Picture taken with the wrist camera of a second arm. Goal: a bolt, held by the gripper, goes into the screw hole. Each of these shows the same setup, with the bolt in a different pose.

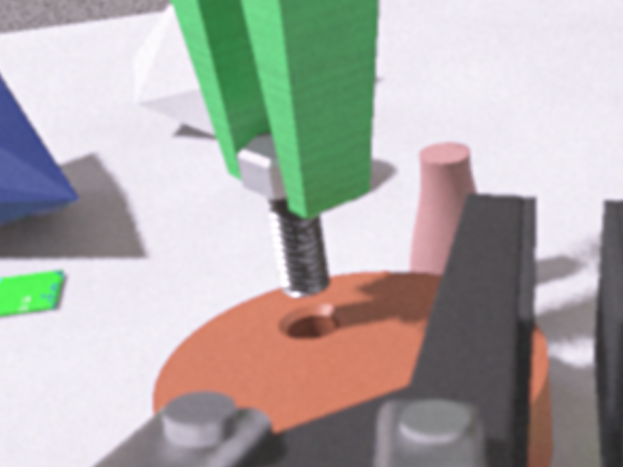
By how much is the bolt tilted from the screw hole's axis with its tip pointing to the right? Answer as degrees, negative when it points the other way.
0

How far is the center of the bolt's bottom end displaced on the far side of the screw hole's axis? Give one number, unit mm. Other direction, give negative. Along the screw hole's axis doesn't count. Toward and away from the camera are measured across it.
0.0
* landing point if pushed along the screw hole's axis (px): (312, 321)
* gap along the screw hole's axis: 8.3 mm

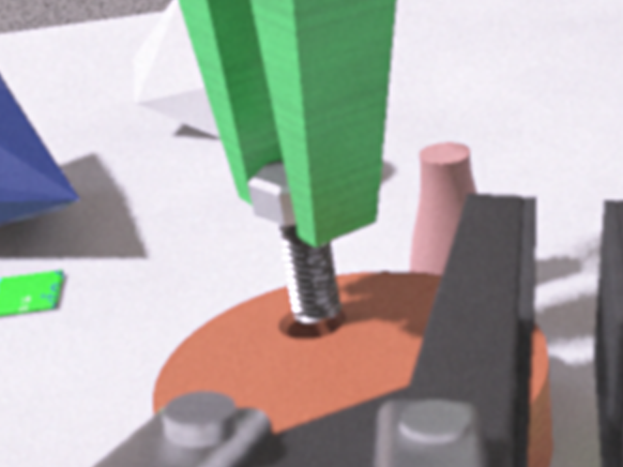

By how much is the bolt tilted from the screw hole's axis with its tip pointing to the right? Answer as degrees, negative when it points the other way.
1

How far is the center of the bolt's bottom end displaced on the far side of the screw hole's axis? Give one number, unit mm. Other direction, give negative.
0.9
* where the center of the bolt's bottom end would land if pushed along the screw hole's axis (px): (319, 318)
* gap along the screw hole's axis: 1.7 mm

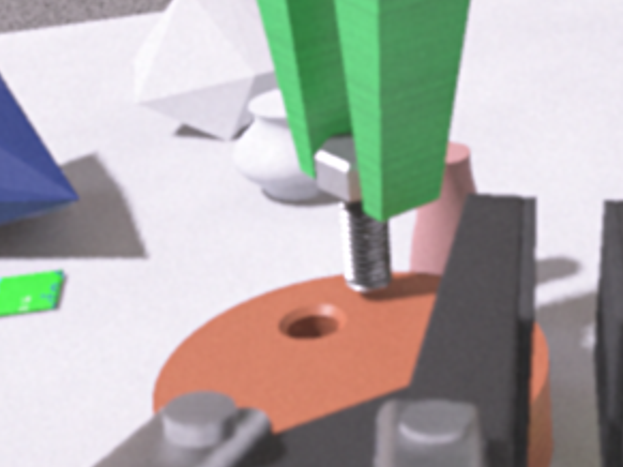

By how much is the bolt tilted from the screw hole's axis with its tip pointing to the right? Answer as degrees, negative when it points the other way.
-3

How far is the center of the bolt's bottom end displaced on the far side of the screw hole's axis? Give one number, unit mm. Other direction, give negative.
8.8
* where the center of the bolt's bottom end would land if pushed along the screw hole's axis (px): (371, 292)
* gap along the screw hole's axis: 3.0 mm

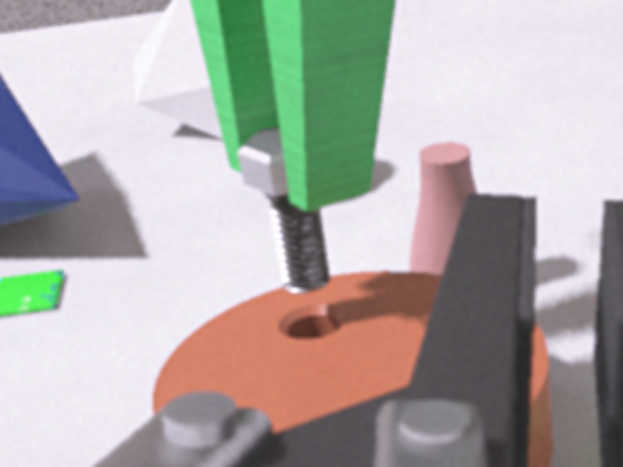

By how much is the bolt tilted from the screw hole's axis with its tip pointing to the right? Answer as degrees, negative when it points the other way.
0

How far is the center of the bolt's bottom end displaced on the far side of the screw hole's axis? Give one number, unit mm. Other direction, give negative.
1.6
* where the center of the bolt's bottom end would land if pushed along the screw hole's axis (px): (312, 317)
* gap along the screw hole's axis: 8.3 mm

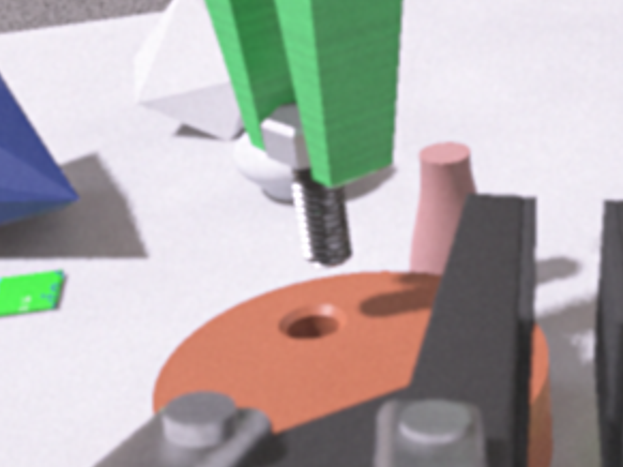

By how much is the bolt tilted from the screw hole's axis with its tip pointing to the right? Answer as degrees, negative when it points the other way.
0

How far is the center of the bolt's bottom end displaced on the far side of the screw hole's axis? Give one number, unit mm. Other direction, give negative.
1.7
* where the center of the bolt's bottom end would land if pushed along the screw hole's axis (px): (337, 313)
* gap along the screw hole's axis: 12.9 mm

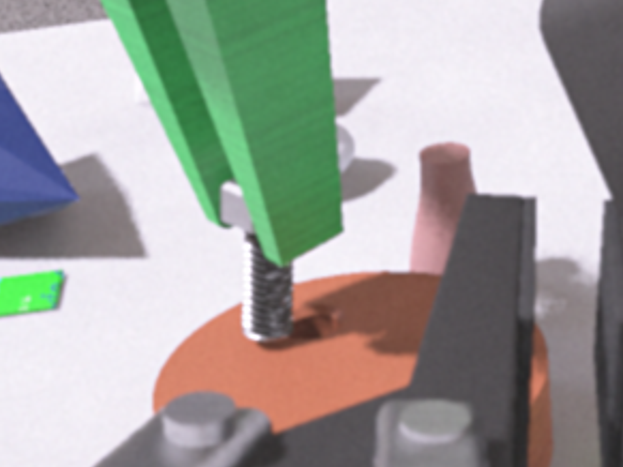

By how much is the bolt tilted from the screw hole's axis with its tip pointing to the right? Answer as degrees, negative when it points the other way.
-10

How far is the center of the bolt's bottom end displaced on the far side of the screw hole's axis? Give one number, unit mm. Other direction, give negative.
-4.5
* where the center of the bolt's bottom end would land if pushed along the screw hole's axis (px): (269, 340)
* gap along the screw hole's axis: 2.0 mm

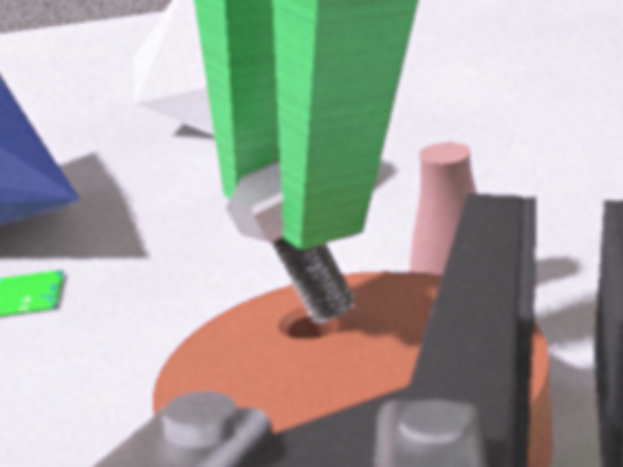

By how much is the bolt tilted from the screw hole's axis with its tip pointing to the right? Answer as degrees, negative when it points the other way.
17

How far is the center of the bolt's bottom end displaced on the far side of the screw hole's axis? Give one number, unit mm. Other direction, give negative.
-1.3
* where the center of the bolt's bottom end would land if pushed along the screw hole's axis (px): (335, 321)
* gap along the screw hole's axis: 3.3 mm

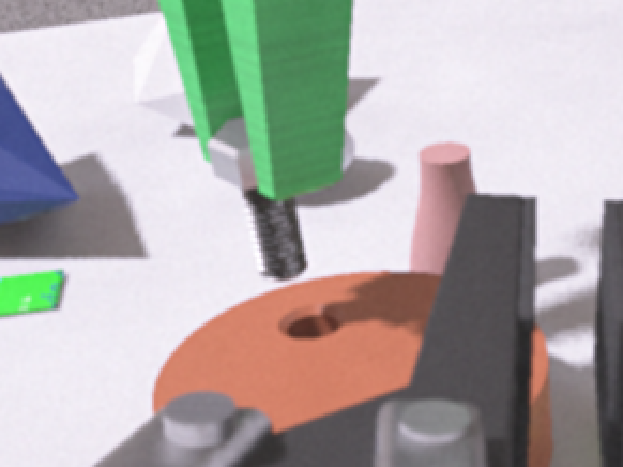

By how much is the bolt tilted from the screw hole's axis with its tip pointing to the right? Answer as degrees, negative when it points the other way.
2

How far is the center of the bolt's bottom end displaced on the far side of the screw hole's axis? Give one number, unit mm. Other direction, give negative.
1.4
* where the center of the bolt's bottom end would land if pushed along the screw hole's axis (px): (292, 321)
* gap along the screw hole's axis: 11.9 mm
